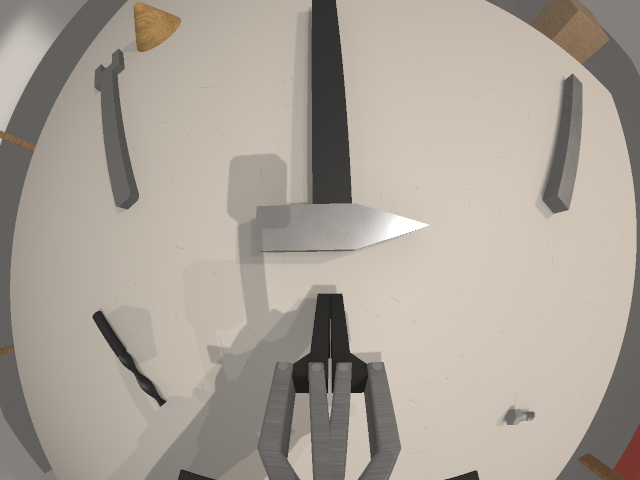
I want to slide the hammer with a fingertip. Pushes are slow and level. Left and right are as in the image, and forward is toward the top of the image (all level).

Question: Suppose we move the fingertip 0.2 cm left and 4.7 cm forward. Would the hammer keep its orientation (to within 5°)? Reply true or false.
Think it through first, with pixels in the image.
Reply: The push goes from (330, 304) to (326, 229).
In the image, it goes mostly up.
The center of mass is at (327, 204).
The push's line passes through the center of mass.
Pushing up, through the center of mass, slides it with almost no turn.
Answer: true

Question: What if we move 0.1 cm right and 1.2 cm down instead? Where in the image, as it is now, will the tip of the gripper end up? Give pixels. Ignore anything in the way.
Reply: (331, 301)

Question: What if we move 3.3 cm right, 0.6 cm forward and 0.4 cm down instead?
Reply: (381, 293)

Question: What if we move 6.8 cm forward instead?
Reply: (329, 197)
